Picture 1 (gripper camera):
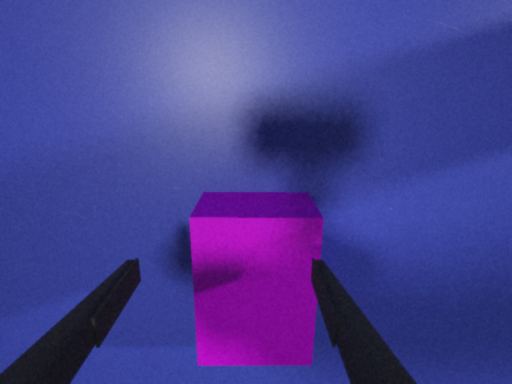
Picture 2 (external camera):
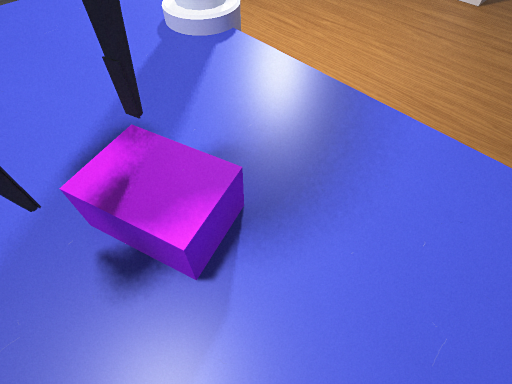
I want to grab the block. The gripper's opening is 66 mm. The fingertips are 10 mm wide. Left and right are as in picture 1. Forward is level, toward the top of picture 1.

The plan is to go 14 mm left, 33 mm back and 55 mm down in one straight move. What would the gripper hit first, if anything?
The block
